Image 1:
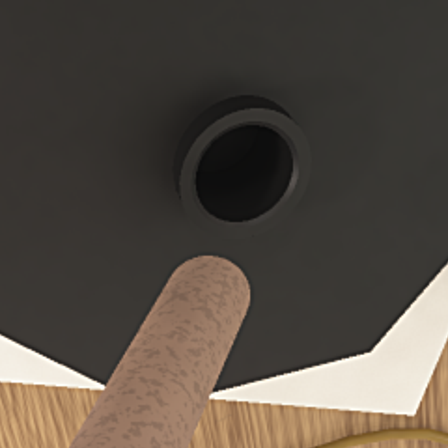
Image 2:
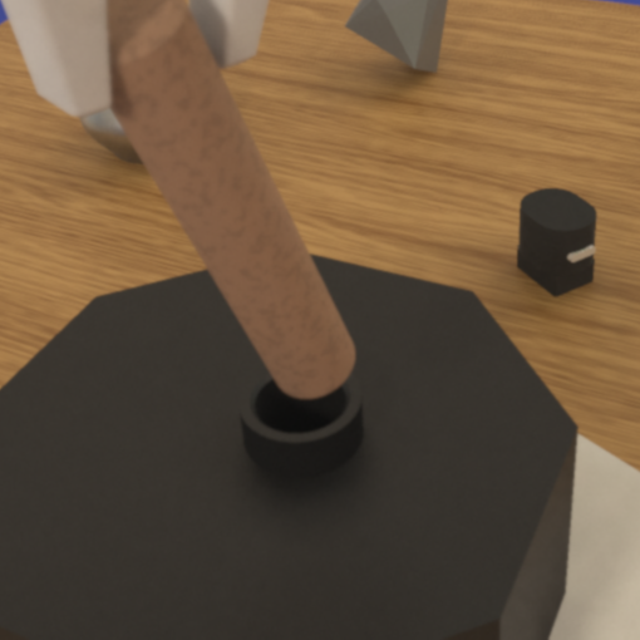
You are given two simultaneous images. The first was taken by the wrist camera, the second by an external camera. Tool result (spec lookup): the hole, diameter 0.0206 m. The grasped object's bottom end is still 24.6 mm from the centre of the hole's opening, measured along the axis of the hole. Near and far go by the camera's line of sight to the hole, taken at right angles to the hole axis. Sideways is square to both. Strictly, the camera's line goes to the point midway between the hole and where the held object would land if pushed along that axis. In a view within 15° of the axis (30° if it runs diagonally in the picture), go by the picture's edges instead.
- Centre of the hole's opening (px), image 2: (300, 397)
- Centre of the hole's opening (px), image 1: (244, 176)
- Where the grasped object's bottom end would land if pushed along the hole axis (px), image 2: (323, 453)
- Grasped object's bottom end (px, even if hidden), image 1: (208, 293)
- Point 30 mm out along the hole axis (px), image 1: (274, 225)
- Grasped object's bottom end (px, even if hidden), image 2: (316, 364)
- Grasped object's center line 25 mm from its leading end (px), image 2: (276, 292)
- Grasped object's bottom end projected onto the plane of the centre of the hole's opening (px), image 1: (191, 249)
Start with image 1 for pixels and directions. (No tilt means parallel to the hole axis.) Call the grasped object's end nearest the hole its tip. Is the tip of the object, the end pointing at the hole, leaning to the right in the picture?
Yes
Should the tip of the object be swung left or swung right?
It should be swung left.
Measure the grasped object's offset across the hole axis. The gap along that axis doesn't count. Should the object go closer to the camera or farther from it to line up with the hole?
Closer
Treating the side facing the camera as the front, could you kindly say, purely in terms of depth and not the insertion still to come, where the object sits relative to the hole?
Behind it
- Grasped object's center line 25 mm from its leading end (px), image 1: (181, 346)
